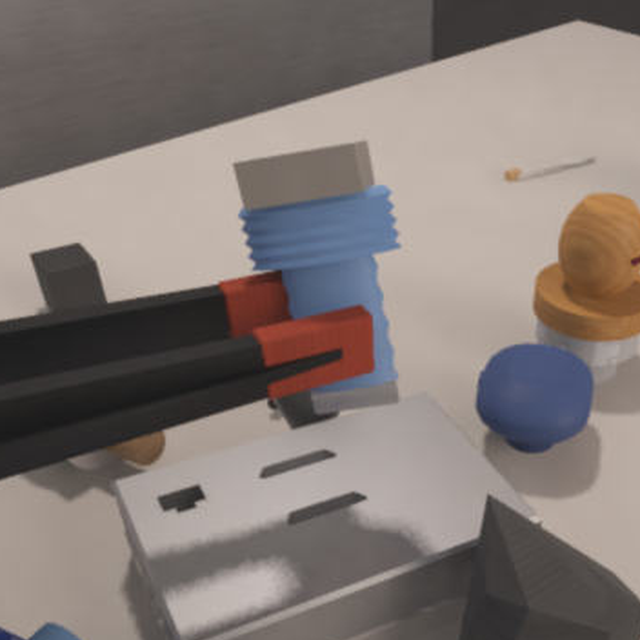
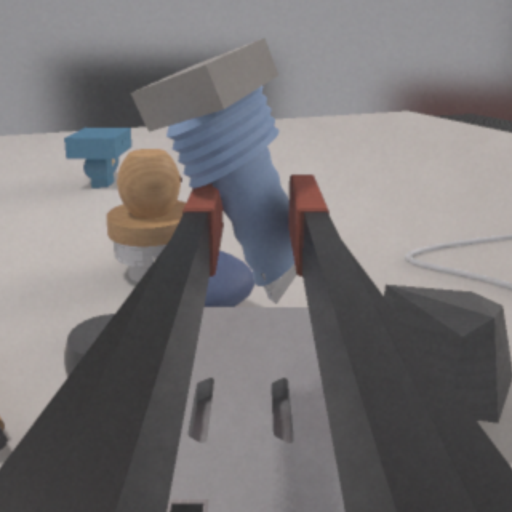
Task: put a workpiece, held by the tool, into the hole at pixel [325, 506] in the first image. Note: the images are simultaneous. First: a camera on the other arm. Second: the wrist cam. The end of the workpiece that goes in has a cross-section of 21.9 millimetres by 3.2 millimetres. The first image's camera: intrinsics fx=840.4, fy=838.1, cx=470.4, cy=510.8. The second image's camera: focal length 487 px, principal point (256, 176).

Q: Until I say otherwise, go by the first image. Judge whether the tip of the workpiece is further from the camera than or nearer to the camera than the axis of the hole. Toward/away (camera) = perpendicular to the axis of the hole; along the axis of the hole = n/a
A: Further
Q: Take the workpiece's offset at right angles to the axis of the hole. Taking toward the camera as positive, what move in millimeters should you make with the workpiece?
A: 2 mm
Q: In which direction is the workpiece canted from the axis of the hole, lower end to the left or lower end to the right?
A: Right
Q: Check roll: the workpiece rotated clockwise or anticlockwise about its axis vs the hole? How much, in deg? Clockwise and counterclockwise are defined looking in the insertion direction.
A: 30.2 degrees clockwise
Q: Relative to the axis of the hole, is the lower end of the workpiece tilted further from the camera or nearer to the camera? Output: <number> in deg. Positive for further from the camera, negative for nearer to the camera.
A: -19.6
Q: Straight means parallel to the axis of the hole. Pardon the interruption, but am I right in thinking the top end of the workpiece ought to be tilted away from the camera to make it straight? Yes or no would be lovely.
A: No
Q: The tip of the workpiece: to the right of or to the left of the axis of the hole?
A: Right
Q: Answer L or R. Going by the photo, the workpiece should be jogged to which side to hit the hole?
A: L
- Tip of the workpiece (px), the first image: (358, 406)
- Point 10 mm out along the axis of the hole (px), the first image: (323, 479)
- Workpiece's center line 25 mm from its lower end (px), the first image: (337, 308)
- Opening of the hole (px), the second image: (281, 407)
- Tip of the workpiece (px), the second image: (289, 279)
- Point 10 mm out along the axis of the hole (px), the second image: (282, 375)
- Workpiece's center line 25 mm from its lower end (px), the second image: (255, 197)
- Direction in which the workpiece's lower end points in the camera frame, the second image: [0.36, 0.89, 0.27]
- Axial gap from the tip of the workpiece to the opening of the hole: 32 mm
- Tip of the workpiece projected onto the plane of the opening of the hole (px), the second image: (286, 381)
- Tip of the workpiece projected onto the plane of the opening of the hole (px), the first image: (363, 500)
